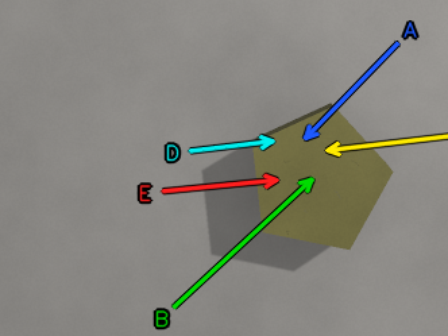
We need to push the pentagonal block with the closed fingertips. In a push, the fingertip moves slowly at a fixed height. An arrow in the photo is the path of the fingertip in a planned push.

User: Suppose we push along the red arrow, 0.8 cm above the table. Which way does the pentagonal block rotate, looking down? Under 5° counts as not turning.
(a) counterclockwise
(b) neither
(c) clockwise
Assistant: b
